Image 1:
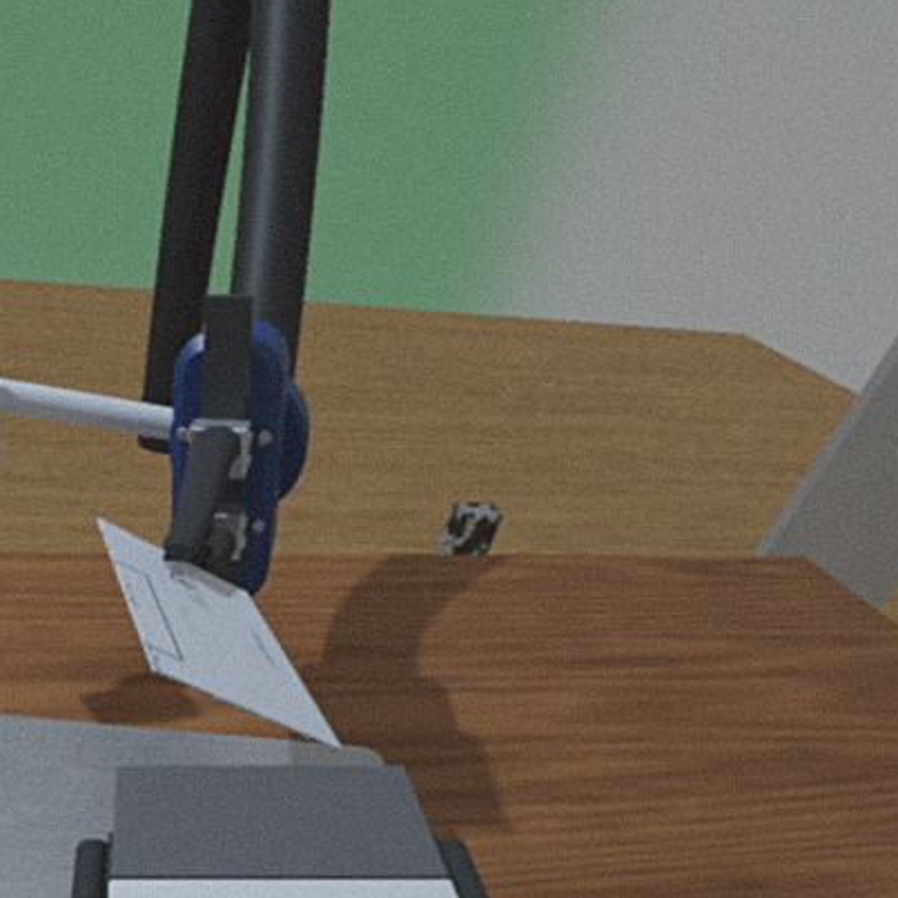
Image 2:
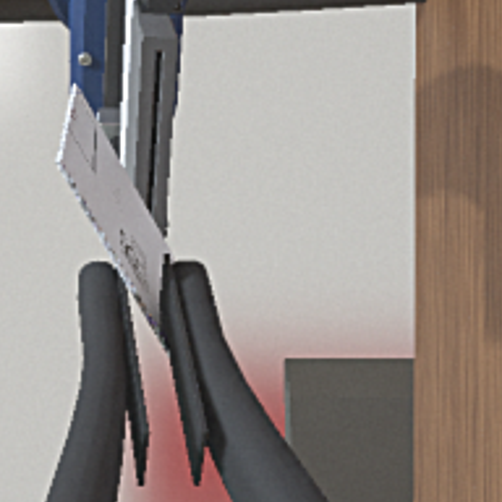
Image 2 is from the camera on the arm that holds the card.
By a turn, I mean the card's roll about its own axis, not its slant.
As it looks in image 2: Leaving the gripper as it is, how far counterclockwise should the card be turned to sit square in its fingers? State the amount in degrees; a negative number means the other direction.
-30
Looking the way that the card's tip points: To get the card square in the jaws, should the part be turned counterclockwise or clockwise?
Clockwise
